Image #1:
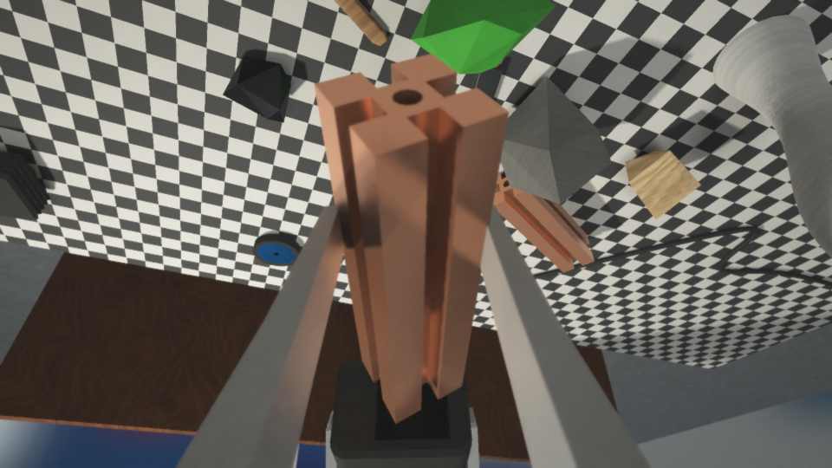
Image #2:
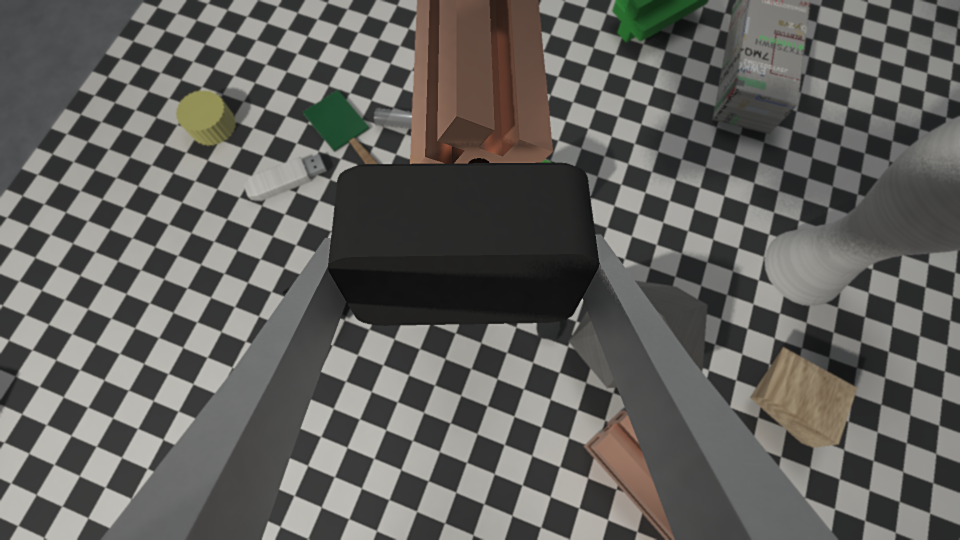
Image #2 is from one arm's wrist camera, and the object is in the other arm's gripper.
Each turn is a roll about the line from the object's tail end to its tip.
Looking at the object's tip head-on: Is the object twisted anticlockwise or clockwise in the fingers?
Clockwise
